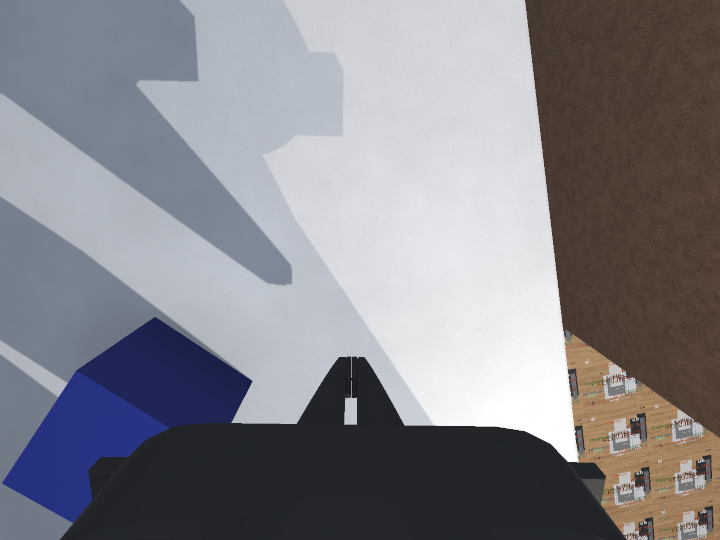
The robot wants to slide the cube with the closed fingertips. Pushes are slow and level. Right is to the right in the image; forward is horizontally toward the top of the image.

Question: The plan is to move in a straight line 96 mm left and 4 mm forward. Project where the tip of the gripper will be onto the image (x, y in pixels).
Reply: (137, 359)

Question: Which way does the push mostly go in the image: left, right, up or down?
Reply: left

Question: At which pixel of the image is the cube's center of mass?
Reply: (146, 424)

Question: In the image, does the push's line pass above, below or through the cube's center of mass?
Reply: Above it

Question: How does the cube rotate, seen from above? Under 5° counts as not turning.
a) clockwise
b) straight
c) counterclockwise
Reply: c

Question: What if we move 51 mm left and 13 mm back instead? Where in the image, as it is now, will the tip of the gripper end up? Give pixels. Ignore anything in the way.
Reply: (239, 393)
